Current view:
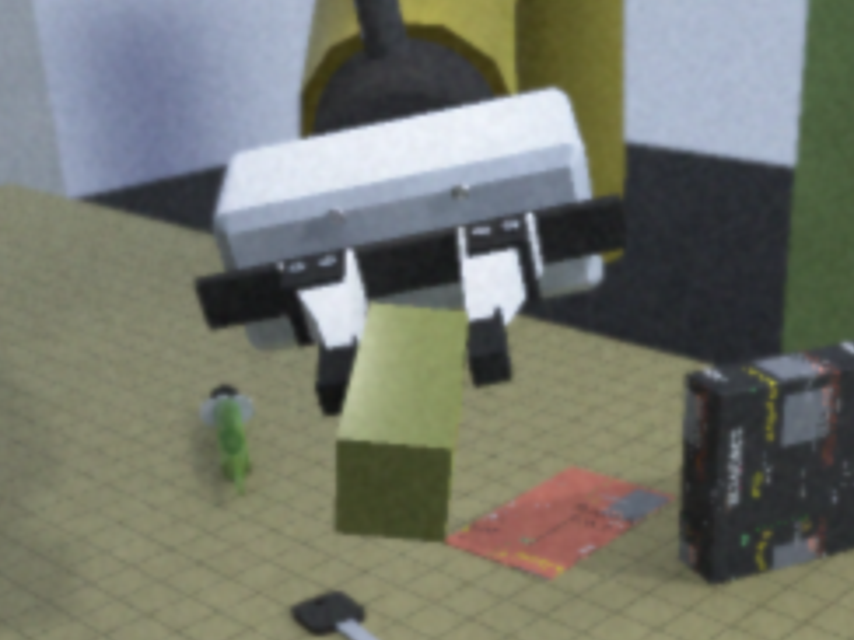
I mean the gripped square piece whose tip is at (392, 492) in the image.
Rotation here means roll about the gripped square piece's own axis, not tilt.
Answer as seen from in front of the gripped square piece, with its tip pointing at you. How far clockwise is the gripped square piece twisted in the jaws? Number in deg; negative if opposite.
15
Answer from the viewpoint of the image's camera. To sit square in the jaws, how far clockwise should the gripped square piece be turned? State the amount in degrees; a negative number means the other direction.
-15
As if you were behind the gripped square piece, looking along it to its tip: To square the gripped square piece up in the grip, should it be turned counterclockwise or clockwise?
Clockwise
